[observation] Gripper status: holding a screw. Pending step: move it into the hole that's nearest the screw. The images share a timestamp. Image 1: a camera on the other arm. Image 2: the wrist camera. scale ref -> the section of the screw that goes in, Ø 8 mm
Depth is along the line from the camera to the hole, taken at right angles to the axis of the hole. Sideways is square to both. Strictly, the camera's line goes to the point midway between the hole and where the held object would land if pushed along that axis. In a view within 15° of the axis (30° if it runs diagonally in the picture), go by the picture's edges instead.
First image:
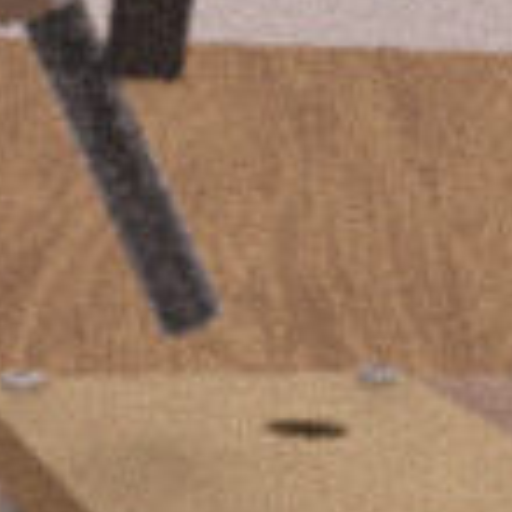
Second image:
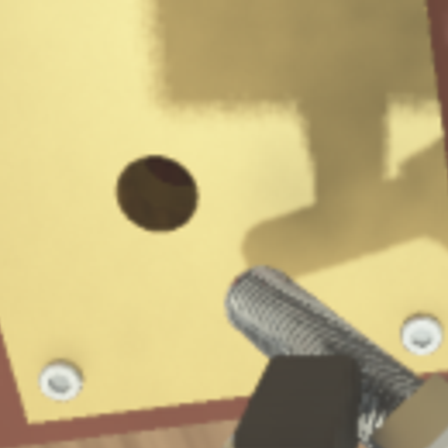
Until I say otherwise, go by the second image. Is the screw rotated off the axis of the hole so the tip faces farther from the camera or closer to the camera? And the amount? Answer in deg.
14° farther
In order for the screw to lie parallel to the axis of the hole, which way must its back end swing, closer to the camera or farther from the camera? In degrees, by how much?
14° farther
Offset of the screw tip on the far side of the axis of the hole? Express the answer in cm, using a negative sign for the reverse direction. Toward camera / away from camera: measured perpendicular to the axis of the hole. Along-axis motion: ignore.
0.4
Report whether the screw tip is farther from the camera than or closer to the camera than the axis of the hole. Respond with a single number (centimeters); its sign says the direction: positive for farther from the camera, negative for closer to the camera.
0.4
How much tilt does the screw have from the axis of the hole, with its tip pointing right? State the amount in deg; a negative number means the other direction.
-24
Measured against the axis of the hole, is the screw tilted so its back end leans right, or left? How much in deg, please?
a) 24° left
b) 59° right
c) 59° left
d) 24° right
d
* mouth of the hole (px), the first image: (306, 428)
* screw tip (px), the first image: (192, 323)
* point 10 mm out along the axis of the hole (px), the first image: (312, 340)
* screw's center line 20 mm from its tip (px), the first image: (122, 167)
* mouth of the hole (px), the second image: (157, 194)
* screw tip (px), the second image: (257, 298)
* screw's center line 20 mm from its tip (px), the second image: (334, 363)
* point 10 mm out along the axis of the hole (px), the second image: (141, 227)
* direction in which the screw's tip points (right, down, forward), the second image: [-0.49, -0.29, 0.82]
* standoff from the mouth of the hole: 1.0 cm
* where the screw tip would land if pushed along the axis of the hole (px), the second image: (266, 262)
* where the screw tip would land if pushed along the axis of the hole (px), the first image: (187, 409)
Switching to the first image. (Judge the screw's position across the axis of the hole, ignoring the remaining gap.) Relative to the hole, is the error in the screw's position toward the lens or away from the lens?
Away from the lens
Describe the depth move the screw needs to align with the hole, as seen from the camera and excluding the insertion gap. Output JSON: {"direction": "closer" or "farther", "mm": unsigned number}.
{"direction": "closer", "mm": 6}
